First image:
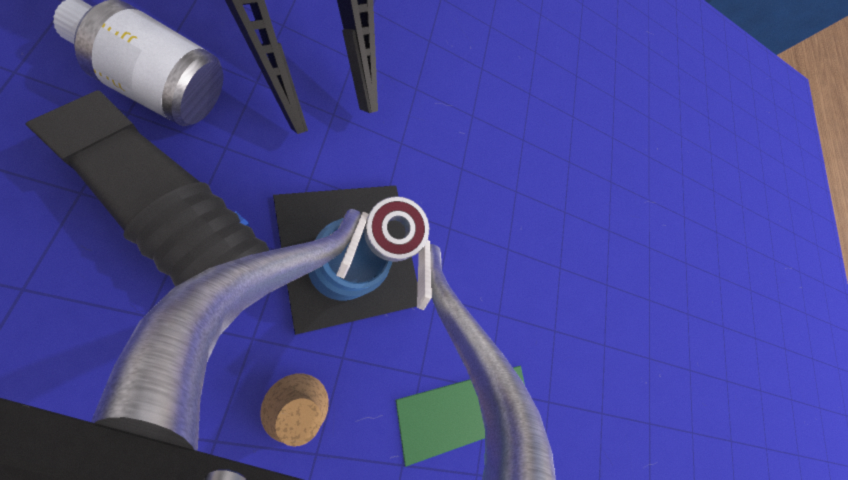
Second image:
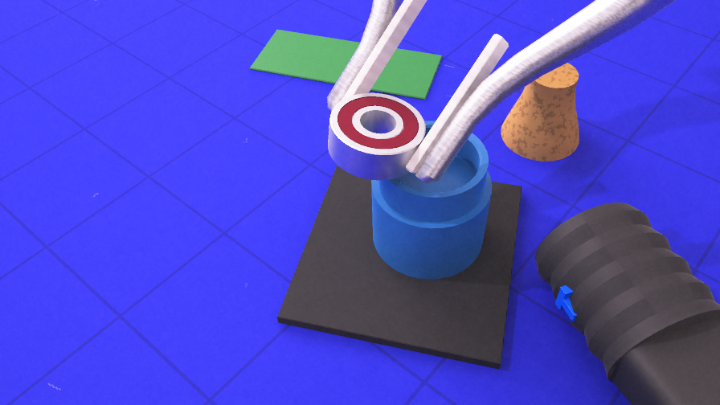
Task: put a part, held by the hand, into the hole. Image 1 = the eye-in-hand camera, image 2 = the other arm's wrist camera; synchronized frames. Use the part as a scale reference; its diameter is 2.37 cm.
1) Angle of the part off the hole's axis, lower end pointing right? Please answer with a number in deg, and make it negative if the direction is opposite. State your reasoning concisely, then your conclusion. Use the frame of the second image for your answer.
Lower end at (374, 147)
10 mm back along its center line: (379, 116)
If it were straight, that would be at (373, 117)
The difference has a component of 5.5 px right
At about 4.11 px/mm, that's 5.5 / 4.11 = 1.3 mm
Its top leans asin(1.3 / 10) = 7° that way, so its lower end points left
Answer: -7
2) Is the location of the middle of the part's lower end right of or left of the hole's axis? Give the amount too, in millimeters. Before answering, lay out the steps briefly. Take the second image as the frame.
Lower end at (374, 147), hole at (433, 156)
Gap along the axis ≈ 4.7 mm
Pushed straight in, it lands at (374, 161)
Its miss has a component of 58.6 px left
Scale that way ≈ 3.85 px/mm
Offset = 58.6 / 3.85 = 15.2 mm
Answer: 15.2 mm left
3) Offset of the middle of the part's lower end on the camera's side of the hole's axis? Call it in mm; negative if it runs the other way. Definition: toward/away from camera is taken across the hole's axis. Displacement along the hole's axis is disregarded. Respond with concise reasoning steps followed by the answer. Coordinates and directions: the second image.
The second image: lower end at (374, 147), hole at (433, 156)
The first image: lower end at (394, 231), hole at (357, 251)
Let g be the gap along the axis, d the offset away from the second image's camera, and s the offset to the right in the second image
s ≈ -15.2 mm
In the second image it looks 1.4 mm out along the axis: 0.72 g + 0.69 d + 0.04 s = 1.4
In the first image it looks 4.6 mm across the axis (right is positive): 0.91 d - 0.42 s = 4.6
Solving: g = 4.7 mm, d = -2.0 mm
Answer: 2.0
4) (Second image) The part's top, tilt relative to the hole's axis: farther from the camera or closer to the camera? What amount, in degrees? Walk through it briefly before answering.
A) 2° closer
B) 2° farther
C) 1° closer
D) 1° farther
Lower end at (374, 147)
10 mm back along its center line: (379, 116)
If it were straight, that would be at (373, 117)
The difference has a component of 1.1 px farther from the camera
At about 2.71 px/mm, that's 1.1 / 2.71 = 0.4 mm
Its top leans asin(0.4 / 10) = 2° that way, so its lower end points closer to the camera
Answer: B
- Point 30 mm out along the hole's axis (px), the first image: (377, 231)
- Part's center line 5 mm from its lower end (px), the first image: (396, 229)
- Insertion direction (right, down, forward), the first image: [-0.37, 0.23, 0.90]
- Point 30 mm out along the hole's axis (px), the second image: (440, 60)
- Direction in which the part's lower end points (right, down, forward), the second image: [-0.10, 0.69, 0.72]
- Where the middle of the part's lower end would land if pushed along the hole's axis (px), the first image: (390, 234)
